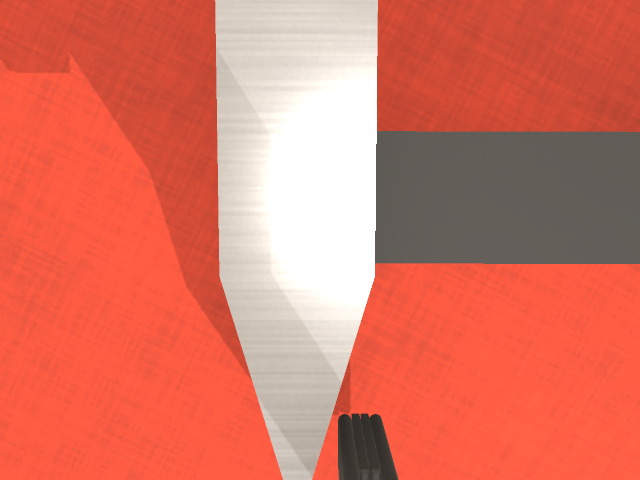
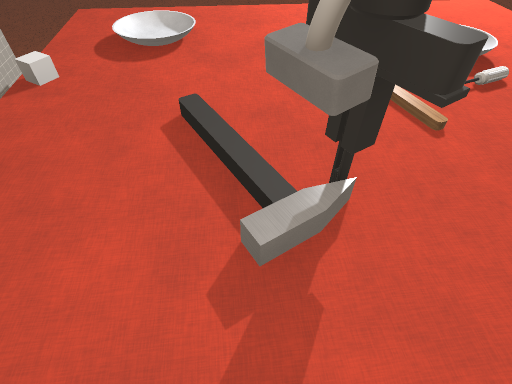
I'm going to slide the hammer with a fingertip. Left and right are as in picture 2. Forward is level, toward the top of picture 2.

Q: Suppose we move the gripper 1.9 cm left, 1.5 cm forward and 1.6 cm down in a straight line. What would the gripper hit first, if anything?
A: The table
